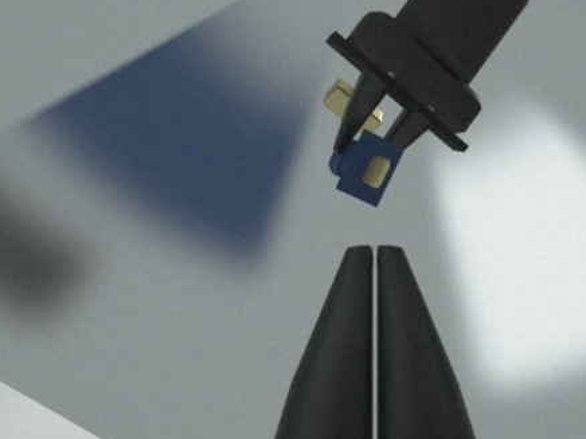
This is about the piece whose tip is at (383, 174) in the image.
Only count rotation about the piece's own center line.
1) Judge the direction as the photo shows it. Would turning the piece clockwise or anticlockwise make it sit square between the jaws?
clockwise
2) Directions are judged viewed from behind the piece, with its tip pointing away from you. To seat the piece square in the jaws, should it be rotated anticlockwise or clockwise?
anticlockwise
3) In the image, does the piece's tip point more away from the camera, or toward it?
toward
